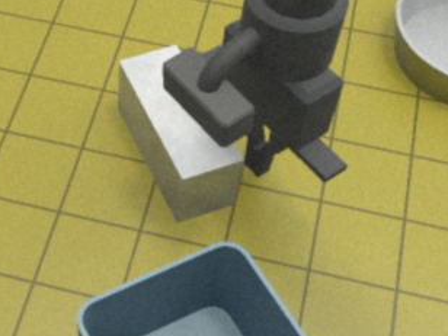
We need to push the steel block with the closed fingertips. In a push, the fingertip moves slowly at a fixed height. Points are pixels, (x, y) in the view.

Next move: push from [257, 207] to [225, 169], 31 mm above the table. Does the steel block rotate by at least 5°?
No
